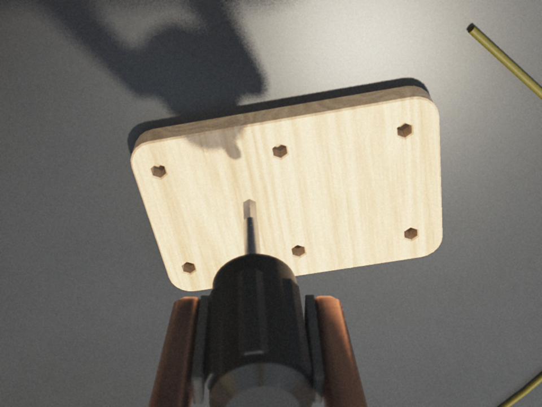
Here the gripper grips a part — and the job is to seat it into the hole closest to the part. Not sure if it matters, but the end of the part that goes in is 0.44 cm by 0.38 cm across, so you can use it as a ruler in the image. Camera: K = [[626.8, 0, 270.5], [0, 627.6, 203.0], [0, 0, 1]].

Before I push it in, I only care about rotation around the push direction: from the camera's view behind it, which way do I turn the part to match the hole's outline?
Counterclockwise
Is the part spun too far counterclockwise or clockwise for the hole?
Clockwise
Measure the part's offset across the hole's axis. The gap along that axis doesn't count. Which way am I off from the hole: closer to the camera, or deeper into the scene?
Deeper into the scene.
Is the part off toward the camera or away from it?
away
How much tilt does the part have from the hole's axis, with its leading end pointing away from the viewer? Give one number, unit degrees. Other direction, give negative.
0.6
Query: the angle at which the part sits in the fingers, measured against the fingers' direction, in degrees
2.7
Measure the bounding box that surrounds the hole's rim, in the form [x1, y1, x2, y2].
[272, 144, 287, 158]
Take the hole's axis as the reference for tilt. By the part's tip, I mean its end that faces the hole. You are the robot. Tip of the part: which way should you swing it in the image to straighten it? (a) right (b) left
a
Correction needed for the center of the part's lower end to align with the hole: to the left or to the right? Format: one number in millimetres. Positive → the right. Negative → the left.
9.9
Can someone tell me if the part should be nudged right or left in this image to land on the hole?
It should be nudged right.
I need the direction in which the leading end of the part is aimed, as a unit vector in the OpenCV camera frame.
[-0.06, -0.53, 0.84]
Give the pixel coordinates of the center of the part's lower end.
x=249, y=204
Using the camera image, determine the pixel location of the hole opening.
x=279, y=151
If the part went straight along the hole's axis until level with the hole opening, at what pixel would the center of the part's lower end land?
x=249, y=170
